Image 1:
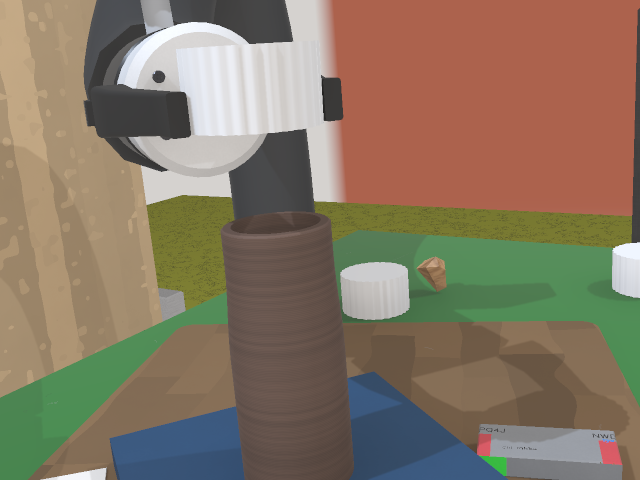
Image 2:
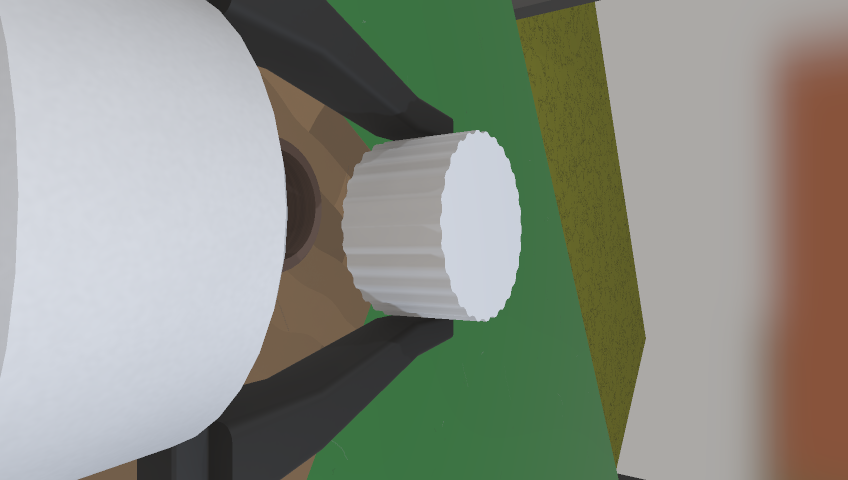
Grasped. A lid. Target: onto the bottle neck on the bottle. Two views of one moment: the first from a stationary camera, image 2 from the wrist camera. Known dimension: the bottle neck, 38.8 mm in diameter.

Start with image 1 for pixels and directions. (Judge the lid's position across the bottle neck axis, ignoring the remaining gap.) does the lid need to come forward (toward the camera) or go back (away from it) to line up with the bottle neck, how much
back, 11.3 mm
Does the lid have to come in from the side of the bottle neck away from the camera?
No
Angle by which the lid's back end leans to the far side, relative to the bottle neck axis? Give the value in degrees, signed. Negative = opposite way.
-0.9
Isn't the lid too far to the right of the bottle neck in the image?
No
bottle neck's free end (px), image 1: (275, 223)
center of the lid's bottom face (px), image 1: (254, 126)
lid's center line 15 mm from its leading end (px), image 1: (250, 79)
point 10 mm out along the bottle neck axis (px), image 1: (272, 194)
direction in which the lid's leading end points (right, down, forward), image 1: [0.06, 0.96, 0.26]
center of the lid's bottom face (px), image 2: (397, 228)
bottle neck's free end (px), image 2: (275, 204)
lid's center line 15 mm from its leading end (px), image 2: (447, 227)
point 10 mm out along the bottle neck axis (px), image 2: (301, 203)
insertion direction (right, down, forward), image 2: [-0.84, 0.00, 0.54]
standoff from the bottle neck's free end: 34.8 mm
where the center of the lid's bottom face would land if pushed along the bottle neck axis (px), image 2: (300, 230)
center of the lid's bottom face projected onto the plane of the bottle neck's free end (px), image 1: (265, 231)
